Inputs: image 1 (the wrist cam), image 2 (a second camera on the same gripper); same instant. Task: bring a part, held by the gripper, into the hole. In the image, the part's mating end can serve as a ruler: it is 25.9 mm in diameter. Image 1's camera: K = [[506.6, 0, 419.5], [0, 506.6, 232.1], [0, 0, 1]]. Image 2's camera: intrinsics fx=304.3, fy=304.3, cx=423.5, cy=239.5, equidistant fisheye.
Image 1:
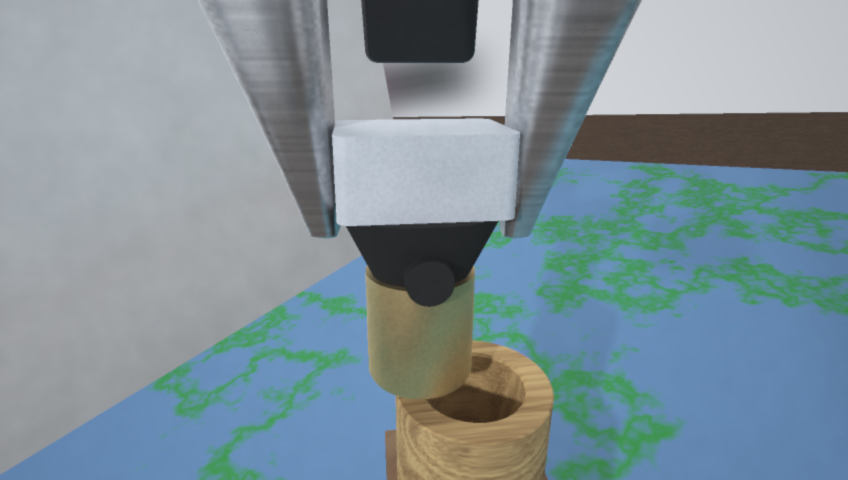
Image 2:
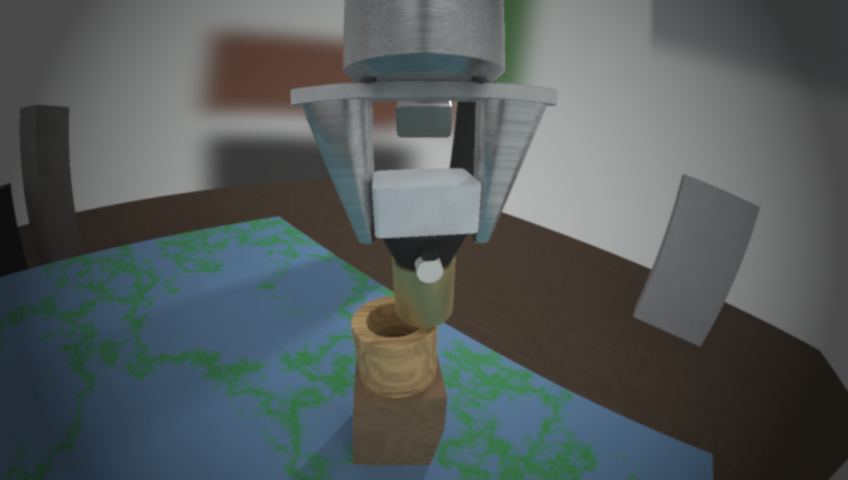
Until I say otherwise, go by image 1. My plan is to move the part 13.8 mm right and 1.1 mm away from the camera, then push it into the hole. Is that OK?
Not yet. Tilt the part's tail end 3° towards the camera, pivoting on its tip. Then make that move, and guide it straight in.
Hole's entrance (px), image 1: [473, 384]
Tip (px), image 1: [420, 368]
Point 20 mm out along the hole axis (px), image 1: [476, 317]
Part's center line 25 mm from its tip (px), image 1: [420, 278]
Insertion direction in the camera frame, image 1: [0.00, 0.93, 0.37]
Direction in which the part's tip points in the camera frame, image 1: [0.00, 0.95, 0.32]
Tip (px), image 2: [423, 309]
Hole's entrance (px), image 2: [394, 318]
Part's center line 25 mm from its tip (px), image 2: [423, 262]
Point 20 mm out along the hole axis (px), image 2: [391, 281]
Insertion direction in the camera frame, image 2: [0.00, 0.93, 0.37]
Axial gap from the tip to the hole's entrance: 4.9 mm
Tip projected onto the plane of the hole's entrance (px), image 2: [423, 318]
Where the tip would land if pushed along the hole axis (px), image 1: [420, 384]
